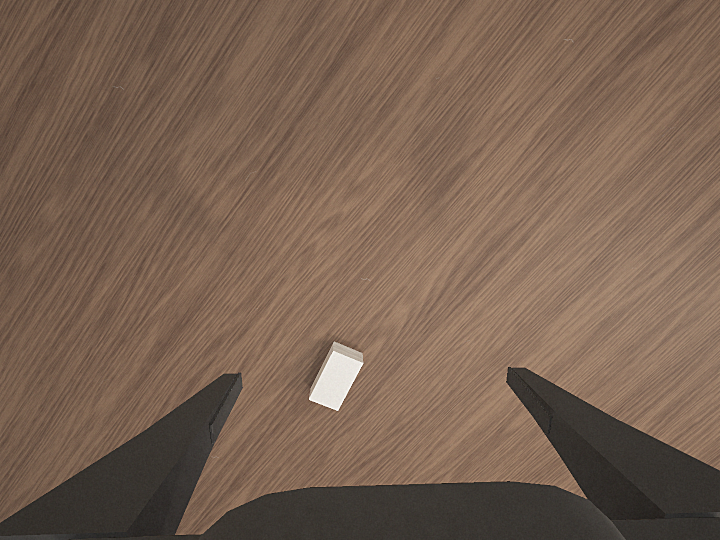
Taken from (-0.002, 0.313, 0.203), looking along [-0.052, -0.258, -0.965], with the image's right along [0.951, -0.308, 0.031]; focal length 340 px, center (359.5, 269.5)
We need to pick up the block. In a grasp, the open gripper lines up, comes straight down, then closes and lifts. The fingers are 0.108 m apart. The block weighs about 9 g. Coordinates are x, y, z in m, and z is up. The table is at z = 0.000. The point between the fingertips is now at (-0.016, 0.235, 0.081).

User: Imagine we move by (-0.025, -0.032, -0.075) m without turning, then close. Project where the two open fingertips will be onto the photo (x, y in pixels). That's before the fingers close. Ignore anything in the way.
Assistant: (261, 365) and (427, 361)

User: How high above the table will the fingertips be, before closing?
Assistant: 0.006 m

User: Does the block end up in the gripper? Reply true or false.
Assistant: true

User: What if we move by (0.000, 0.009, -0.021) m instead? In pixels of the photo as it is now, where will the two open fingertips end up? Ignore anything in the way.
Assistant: (247, 336) and (482, 332)

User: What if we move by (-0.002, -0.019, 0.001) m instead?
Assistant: (256, 419) and (512, 413)

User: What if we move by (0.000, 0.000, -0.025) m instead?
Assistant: (258, 350) and (483, 345)

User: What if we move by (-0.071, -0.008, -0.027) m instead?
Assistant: (132, 402) and (349, 397)
